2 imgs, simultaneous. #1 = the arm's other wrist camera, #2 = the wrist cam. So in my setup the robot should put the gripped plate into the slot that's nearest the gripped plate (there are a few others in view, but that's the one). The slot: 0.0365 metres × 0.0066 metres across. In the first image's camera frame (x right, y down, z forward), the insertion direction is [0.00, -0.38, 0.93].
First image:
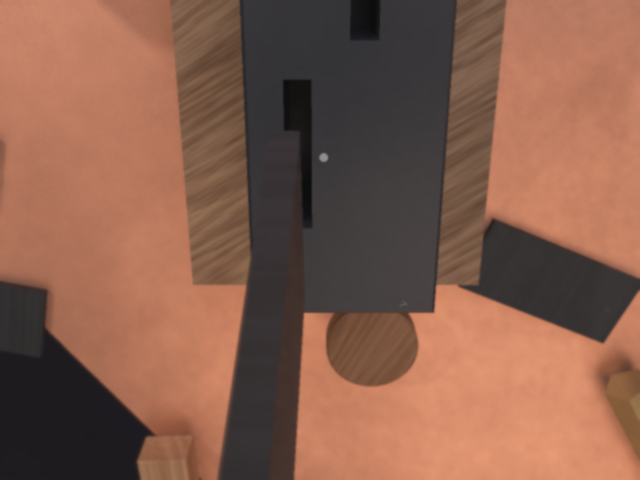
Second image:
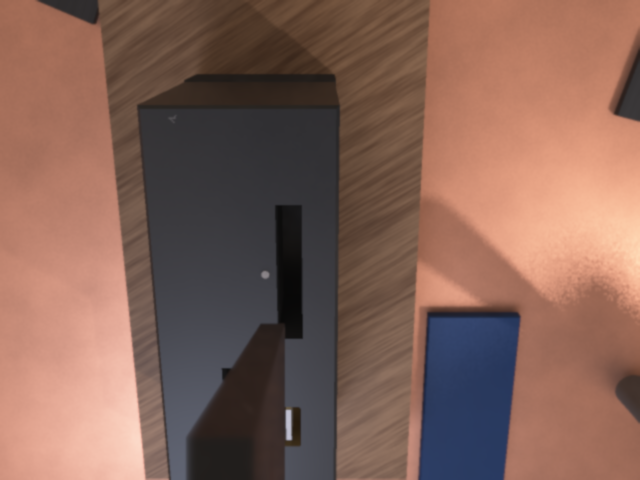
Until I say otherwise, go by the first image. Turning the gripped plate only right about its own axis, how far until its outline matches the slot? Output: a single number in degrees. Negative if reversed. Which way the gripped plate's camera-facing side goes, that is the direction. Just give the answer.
0
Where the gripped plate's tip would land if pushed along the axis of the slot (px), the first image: (299, 136)
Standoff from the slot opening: 57.7 mm
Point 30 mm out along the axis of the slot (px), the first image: (293, 197)
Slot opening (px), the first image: (298, 157)
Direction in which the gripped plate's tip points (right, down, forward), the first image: [0.03, -0.67, 0.74]
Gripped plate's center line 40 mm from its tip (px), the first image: (267, 459)

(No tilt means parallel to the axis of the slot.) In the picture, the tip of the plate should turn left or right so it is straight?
left

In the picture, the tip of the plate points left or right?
right
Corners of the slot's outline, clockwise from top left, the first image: (282, 79), (311, 79), (312, 228), (285, 228)
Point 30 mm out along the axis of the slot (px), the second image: (283, 326)
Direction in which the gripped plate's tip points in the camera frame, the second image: [-0.03, 0.03, 1.00]
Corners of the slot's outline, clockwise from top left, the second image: (274, 204), (301, 204), (302, 339), (277, 339)
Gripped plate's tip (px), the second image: (272, 421)

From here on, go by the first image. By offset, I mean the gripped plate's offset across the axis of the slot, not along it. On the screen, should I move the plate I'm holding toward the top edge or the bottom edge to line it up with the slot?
bottom

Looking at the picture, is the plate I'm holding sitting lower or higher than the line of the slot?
higher
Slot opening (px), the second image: (289, 274)
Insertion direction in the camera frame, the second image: [0.00, -0.32, 0.95]
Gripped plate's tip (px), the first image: (289, 223)
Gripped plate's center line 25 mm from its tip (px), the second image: (265, 465)
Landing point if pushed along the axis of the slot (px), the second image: (288, 292)

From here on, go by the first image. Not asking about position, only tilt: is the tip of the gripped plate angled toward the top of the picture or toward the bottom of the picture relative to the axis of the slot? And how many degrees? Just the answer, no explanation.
Up, 20°

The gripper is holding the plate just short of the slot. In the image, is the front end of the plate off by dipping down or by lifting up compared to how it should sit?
up

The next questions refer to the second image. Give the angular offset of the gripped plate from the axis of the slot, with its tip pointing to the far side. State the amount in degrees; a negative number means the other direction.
+20

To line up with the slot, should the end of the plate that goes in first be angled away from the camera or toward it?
toward
